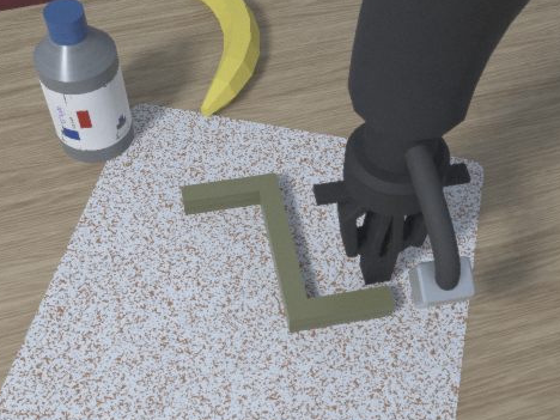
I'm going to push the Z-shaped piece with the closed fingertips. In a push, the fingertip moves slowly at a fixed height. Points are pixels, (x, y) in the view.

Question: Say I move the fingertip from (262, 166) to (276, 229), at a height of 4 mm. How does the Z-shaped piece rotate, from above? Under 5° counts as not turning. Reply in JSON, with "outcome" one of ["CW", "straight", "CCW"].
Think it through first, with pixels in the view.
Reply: In the view, it goes mostly down.
The center of mass is at (282, 248).
The push's line passes through the center of mass.
Pushing down, through the center of mass, slides it with almost no turn.
Answer: {"outcome": "straight"}
